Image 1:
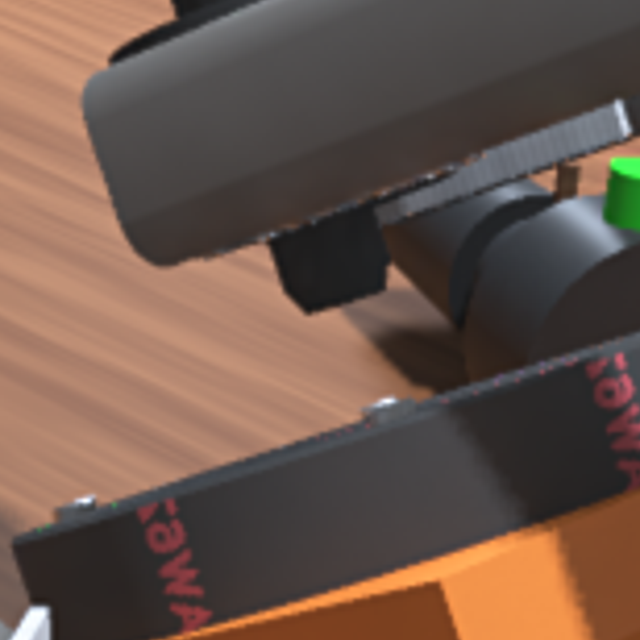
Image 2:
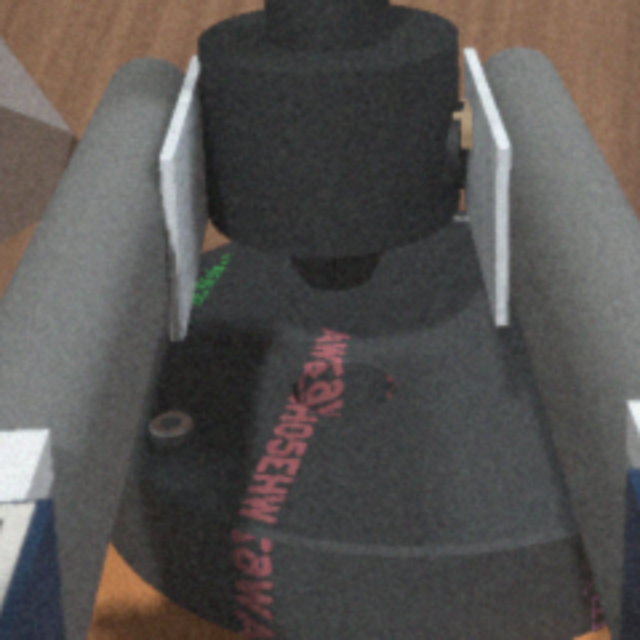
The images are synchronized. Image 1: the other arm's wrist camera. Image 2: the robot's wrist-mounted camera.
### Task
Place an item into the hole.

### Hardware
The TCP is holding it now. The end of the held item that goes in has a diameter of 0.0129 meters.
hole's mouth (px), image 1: (421, 407)
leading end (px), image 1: (346, 303)
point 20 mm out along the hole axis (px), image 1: (366, 239)
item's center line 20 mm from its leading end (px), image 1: (290, 135)
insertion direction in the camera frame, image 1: [0.30, 0.95, 0.09]
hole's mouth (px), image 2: (343, 385)
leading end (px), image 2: (337, 274)
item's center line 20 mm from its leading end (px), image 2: (332, 134)
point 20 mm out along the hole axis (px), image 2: (340, 248)
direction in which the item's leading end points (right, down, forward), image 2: [0.01, 0.97, 0.25]
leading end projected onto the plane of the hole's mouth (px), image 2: (339, 367)
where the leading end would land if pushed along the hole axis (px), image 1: (384, 418)
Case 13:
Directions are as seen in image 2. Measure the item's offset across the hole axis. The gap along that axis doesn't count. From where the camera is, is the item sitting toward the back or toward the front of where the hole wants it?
back
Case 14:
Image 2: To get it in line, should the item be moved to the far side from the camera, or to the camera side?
To the camera side, 4.9 mm.
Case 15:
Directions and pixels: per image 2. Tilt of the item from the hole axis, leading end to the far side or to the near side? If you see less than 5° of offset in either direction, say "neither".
neither
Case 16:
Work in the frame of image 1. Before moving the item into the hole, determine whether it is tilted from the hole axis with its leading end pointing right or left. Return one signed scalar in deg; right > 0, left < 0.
0
